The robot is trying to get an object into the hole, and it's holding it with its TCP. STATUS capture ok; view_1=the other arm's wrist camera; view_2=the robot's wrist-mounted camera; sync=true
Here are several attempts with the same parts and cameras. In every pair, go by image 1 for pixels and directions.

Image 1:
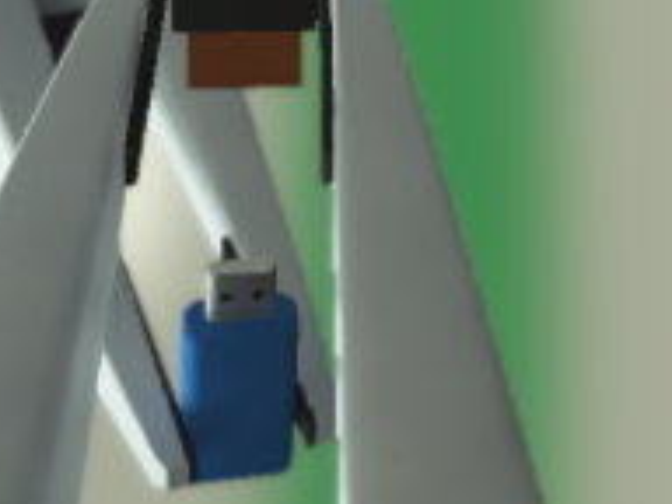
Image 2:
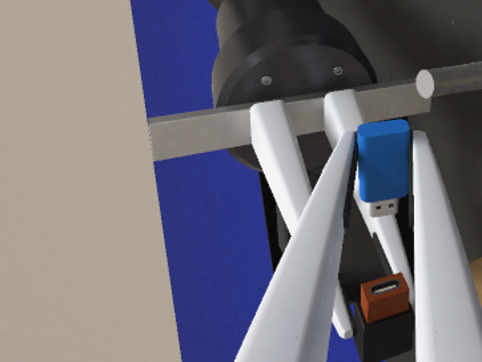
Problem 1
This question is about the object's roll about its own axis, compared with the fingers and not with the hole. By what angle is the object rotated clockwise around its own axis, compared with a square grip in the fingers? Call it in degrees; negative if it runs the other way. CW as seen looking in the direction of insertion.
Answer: -12.7

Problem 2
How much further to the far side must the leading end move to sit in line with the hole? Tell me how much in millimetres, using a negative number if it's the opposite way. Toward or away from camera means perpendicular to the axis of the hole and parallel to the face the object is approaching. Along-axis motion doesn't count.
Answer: 2.8

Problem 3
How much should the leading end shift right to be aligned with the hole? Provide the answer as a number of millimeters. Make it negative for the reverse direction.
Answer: 0.5

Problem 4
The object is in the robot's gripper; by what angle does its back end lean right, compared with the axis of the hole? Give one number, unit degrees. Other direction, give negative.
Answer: -1.5

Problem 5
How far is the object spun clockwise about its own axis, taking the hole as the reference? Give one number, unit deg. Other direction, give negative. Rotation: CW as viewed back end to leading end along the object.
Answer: 8.0

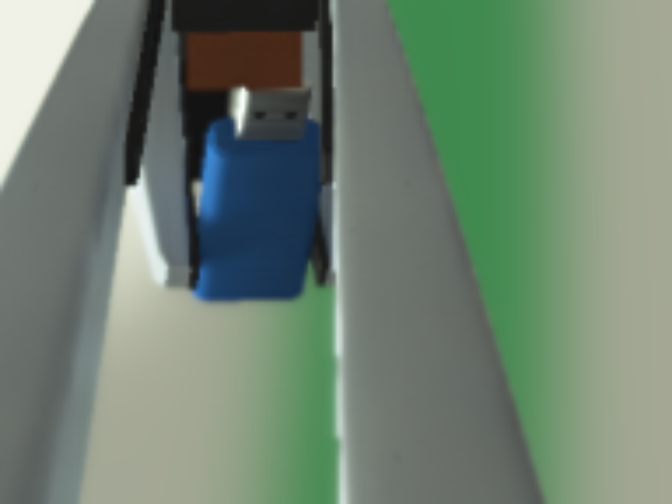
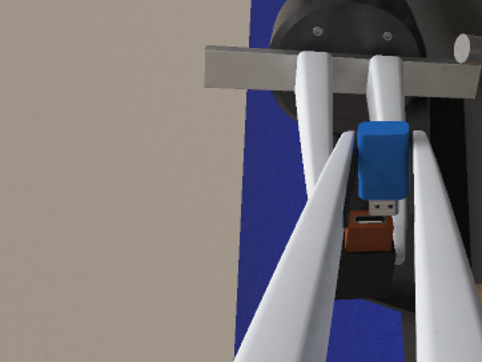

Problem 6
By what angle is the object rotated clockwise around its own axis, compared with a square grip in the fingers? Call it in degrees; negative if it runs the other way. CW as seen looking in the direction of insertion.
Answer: 0.0

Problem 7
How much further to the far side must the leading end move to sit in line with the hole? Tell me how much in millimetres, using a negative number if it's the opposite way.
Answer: -0.2

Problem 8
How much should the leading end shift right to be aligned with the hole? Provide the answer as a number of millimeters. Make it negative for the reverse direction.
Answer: -3.6

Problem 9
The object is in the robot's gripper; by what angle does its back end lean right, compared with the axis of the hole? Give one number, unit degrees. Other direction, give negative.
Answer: -7.1

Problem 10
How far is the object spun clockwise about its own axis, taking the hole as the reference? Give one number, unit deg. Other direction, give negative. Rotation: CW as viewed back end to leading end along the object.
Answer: 7.6

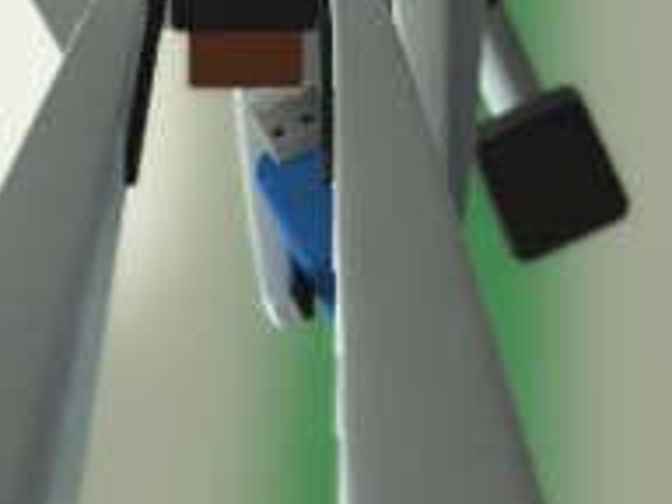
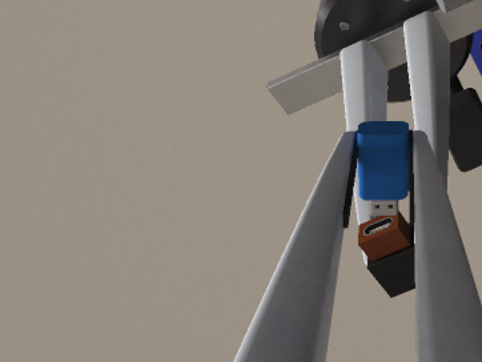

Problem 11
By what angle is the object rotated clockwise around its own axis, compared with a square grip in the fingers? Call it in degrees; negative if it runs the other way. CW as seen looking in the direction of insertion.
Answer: 0.0

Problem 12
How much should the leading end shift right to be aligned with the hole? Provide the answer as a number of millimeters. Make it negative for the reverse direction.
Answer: -3.8

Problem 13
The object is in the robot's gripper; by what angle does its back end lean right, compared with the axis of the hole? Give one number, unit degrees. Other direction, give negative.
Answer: 26.6

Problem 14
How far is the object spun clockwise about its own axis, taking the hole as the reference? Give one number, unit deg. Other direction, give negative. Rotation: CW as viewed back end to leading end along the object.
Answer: 0.0
